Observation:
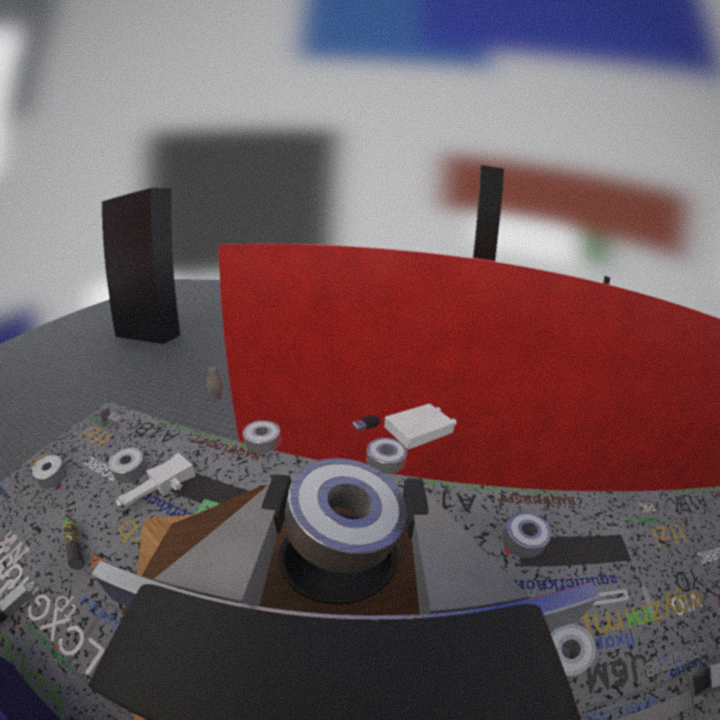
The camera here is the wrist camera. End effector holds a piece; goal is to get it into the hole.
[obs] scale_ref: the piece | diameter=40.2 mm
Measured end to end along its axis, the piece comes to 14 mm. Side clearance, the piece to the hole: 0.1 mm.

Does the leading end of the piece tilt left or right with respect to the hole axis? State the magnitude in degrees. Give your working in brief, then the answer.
Leading end at (340, 523)
10 mm back along its center line: (347, 507)
If it were straight, that would be at (339, 504)
The difference has a component of 7.3 px right
At about 2.98 px/mm, that's 7.3 / 2.98 = 2.4 mm
Its tail end leans asin(2.4 / 10) = 14° that way, so its leading end points left
Answer: Left, 14 degrees
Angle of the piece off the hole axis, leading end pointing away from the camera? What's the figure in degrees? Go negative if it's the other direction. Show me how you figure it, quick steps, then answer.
Leading end at (340, 523)
10 mm back along its center line: (347, 507)
If it were straight, that would be at (339, 504)
The difference has a component of 3.2 px toward the camera
At about 1.98 px/mm, that's 3.2 / 1.98 = 1.6 mm
Its tail end leans asin(1.6 / 10) = 9° that way, so its leading end points away from the camera
Answer: 9
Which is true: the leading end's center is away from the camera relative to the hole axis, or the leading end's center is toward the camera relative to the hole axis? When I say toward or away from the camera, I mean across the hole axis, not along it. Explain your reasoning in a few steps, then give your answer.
Leading end at (340, 523), hole at (337, 553)
Gap along the axis ≈ 14.3 mm
Pushed straight in, it lands at (341, 548)
Its miss has a component of 4.9 px away from the camera
Scale that way ≈ 1.95 px/mm
Offset = 4.9 / 1.95 = 2.5 mm
Answer: Away
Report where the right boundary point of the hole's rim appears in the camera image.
(391, 550)
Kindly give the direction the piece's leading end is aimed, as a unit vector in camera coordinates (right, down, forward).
[-0.27, 0.86, 0.43]
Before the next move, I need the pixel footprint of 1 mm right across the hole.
2.7
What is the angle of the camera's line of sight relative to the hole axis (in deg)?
38 degrees
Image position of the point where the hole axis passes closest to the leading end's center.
(336, 529)
